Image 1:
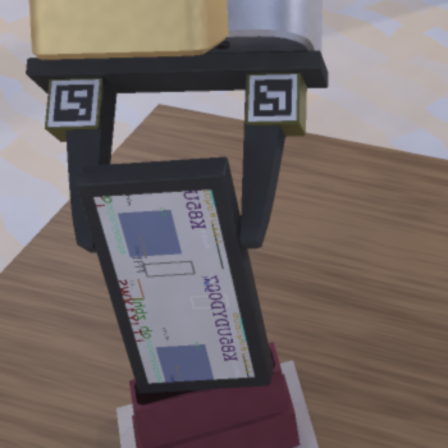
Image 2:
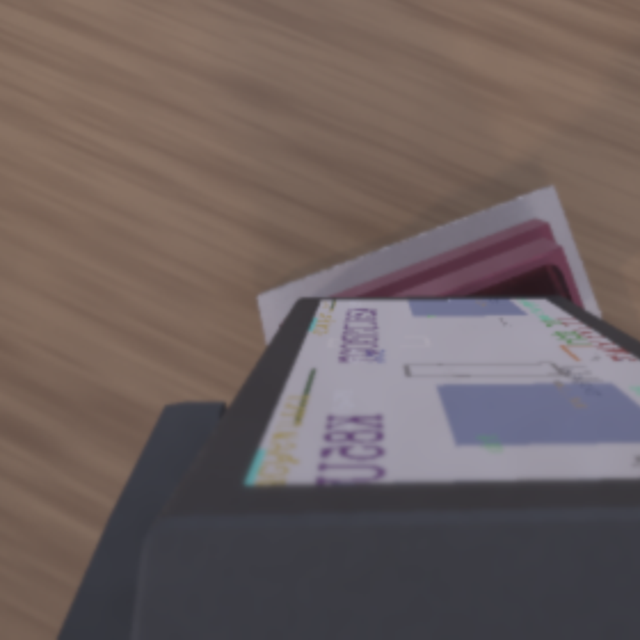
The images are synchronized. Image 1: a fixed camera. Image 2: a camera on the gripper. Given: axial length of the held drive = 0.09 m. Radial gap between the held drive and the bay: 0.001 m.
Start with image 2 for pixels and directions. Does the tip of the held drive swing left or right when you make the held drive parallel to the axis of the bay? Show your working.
Tip at (431, 330)
50 mm back along its center line: (469, 416)
If it were straight, that would be at (451, 425)
The difference has a component of 18.0 px right
At about 10.01 px/mm, that's 18.0 / 10.01 = 1.8 mm
Its tail end leans asin(1.8 / 50) = 2° that way, so its tip points left
Answer: Right

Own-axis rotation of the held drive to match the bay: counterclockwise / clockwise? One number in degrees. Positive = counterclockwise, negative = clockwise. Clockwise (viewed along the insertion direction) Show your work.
Across its tip, its midline runs from (295, 331) to (566, 328)
Matched to the bay, that would run from (299, 383) to (556, 280)
So it's rolled about 18° clockwise
Answer: 18

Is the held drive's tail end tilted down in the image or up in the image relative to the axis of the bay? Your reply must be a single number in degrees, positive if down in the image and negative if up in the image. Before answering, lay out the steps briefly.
Tip at (431, 330)
50 mm back along its center line: (469, 416)
If it were straight, that would be at (451, 425)
The difference has a component of 8.6 px up in the image
At about 12.55 px/mm, that's 8.6 / 12.55 = 0.7 mm
Its tail end leans asin(0.7 / 50) = 1° that way, so its tip points down in the image
Answer: -1

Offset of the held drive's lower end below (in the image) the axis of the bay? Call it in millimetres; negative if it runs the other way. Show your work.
Tip at (431, 330), bay at (438, 350)
Gap along the axis ≈ 1.0 mm
Pushed straight in, it lands at (431, 329)
Its miss has a component of 21.3 px up in the image
Scale that way ≈ 7.51 px/mm
Offset = 21.3 / 7.51 = 2.8 mm
Answer: -2.8

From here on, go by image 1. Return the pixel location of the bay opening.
(205, 375)

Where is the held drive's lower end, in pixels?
(206, 379)

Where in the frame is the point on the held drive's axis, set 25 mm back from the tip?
(192, 326)

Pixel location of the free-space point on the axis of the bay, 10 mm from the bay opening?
(201, 353)

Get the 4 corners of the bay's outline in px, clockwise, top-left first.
(133, 381), (270, 345), (276, 368), (137, 406)

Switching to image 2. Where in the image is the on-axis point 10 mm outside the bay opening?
(441, 364)

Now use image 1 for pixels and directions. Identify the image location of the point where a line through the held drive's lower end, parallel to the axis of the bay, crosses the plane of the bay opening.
(206, 381)

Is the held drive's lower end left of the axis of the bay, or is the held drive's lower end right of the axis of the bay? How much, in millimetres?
0.1 mm right
